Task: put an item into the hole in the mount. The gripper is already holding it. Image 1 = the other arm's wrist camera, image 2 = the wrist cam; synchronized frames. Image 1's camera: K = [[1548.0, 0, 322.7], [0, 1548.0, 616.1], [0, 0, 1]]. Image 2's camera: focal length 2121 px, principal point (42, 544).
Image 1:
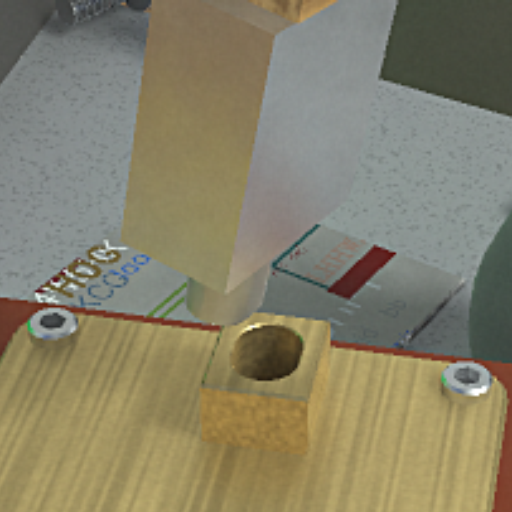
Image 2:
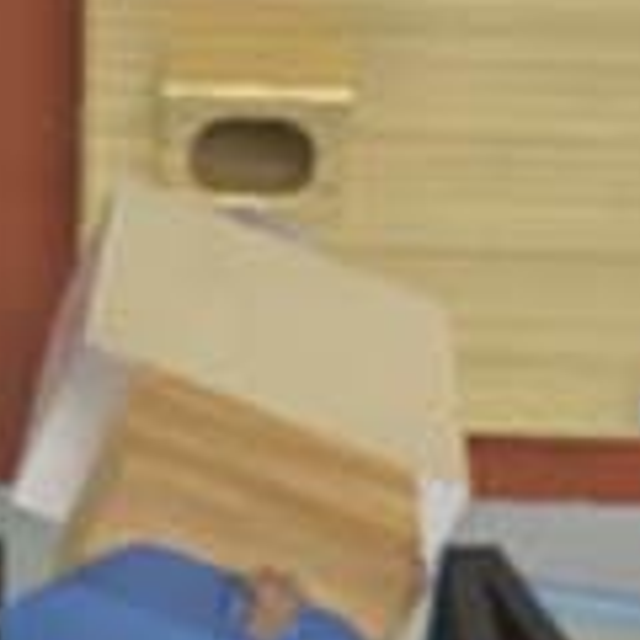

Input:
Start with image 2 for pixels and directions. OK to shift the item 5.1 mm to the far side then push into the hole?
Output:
No. That move goes the wrong way. Tilt the item's back end 3° right and 10° to the far side, pivoting on its leading end. Roll it 20° counterclockwise, as seen from its back end. Shift the item 5.1 mm to the near side. Then guide it straight in.
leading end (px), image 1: (223, 302)
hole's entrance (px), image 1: (266, 351)
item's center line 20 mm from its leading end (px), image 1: (253, 148)
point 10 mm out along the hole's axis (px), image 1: (267, 281)
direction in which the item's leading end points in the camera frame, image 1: [-0.20, 0.69, 0.70]
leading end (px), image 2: (252, 255)
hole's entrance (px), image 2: (251, 160)
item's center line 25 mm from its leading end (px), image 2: (243, 394)
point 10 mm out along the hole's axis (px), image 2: (255, 225)
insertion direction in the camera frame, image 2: [0.05, -0.66, 0.75]
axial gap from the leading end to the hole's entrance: 6.5 mm
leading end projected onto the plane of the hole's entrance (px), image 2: (250, 212)
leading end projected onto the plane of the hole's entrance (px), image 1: (224, 347)
